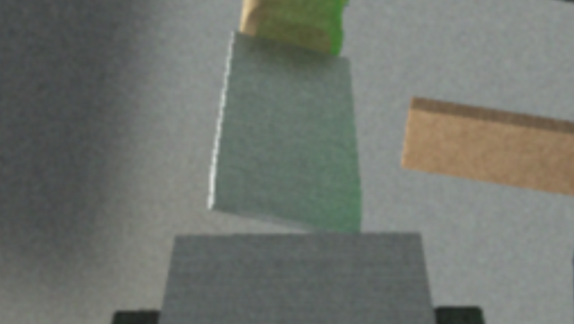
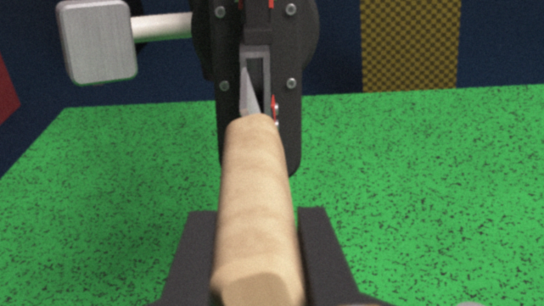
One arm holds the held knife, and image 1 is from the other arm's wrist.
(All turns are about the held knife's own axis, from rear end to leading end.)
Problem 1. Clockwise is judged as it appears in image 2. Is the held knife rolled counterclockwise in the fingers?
yes
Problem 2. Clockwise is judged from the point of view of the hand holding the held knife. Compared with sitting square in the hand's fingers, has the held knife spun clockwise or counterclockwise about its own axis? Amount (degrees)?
counterclockwise, 16 deg
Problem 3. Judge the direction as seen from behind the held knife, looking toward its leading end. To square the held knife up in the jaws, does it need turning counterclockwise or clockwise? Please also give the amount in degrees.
clockwise, 16 deg
